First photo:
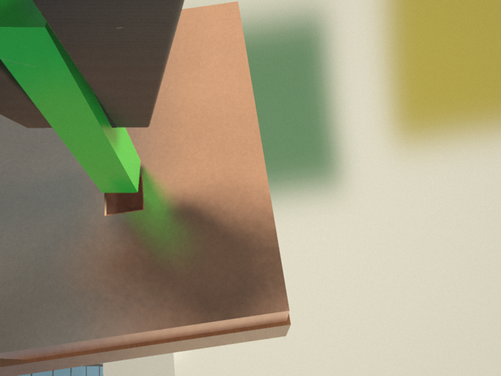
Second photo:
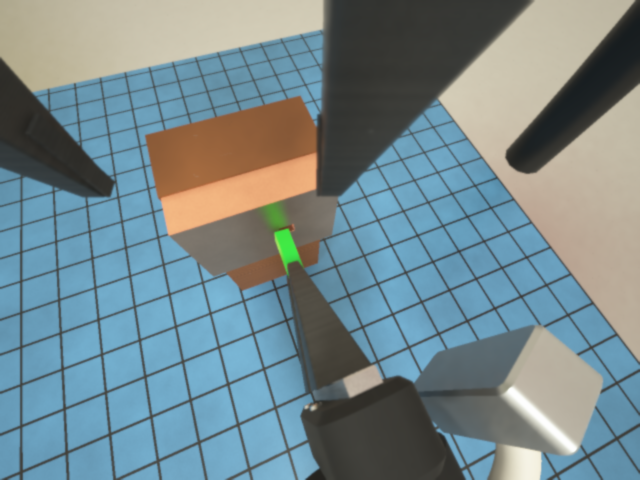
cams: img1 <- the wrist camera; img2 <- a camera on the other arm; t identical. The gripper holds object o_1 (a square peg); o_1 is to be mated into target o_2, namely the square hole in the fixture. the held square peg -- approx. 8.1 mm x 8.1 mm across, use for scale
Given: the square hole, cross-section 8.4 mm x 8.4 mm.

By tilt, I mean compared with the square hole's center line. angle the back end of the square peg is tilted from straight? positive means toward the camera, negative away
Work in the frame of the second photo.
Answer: +3.8°
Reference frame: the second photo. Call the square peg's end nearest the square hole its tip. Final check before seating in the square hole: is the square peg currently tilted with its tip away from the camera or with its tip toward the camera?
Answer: It is tilted with its tip 3.8° away from the camera.
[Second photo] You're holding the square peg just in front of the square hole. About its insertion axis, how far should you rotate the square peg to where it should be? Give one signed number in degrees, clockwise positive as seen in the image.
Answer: -6.8°
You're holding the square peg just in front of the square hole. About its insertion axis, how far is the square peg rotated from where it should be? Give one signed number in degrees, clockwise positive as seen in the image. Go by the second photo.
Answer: +6.8°
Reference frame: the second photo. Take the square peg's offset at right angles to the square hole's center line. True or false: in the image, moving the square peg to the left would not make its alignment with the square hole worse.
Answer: False
